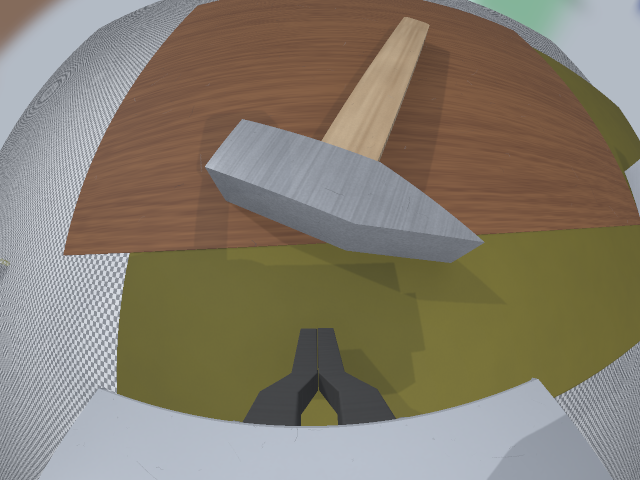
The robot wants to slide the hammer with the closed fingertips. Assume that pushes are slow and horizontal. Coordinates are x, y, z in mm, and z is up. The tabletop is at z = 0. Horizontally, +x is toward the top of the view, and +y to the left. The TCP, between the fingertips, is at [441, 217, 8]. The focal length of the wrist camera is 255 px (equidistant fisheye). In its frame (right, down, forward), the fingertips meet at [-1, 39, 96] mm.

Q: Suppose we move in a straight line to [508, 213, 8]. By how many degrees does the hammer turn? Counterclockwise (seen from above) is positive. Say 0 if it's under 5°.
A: 0
